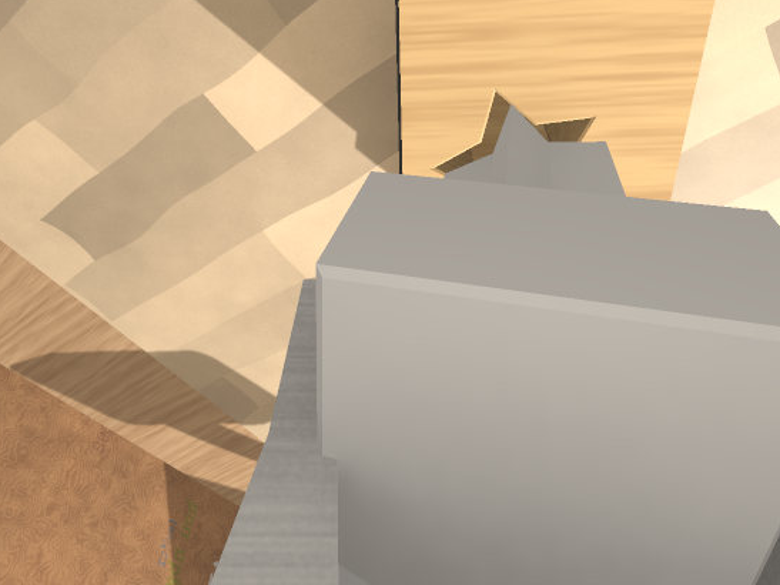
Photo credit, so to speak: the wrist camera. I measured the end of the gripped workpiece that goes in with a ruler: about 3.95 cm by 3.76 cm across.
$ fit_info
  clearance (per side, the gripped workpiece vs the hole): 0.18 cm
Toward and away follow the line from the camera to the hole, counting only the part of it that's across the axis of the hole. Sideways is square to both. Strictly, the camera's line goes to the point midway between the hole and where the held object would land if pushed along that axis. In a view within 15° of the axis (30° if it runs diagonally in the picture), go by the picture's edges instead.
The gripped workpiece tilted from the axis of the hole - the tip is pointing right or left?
right
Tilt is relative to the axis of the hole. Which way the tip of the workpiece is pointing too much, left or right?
It points too much to the right.
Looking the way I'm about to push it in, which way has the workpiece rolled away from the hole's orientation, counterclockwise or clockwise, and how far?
Clockwise, 4°.
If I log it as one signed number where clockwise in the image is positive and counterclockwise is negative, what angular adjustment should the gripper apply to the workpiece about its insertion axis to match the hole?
-4°
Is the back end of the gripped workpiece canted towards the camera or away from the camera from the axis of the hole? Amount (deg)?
towards, 8 degrees
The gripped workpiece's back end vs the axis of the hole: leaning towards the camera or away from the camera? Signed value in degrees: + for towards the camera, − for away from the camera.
8
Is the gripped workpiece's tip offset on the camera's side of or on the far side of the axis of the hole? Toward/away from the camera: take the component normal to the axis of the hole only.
camera's side
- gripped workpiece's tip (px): (526, 181)
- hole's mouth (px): (517, 166)
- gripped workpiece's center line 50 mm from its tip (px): (527, 277)
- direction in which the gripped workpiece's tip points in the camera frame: [0.25, -0.44, 0.86]
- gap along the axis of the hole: 27 mm
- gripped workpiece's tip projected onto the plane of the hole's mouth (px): (512, 140)
